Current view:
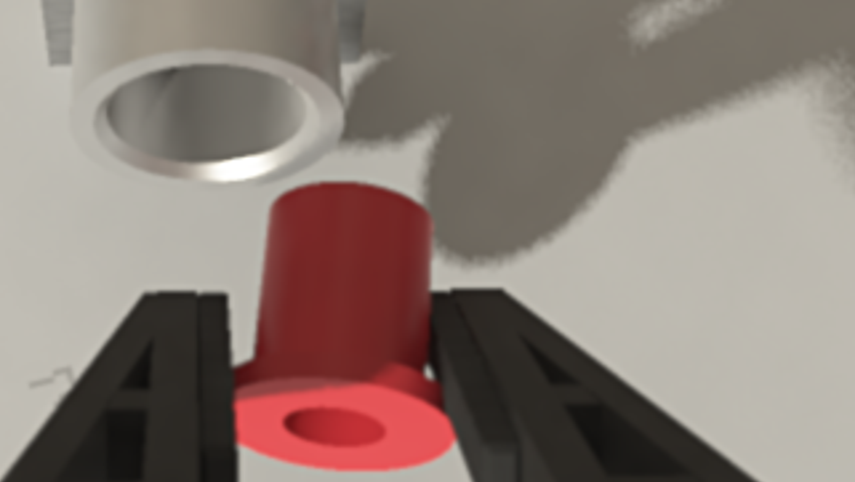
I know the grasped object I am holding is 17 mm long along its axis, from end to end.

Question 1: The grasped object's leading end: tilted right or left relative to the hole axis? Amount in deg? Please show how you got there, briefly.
Leading end at [350, 221]
10 mm back along its center line: [341, 341]
If it were straight, that would be at [358, 342]
The difference has a component of 17.6 px left
At about 13.51 px/mm, that's 17.6 / 13.51 = 1.3 mm
Its tail end leans asin(1.3 / 10) = 7° that way, so its leading end points right
Final answer: right, 7°
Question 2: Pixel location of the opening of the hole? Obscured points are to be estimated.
[206, 125]
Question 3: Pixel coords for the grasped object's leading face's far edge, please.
[349, 259]
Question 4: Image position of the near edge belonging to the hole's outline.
[201, 71]
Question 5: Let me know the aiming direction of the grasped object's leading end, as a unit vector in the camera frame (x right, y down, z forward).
[0.11, -0.80, 0.59]
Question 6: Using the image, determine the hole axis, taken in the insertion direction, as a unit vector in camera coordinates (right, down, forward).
[-0.02, -0.81, 0.59]
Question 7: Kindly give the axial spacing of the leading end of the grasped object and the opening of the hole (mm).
8.4 mm
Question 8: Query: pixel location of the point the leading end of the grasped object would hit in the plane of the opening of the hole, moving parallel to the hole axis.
[344, 128]
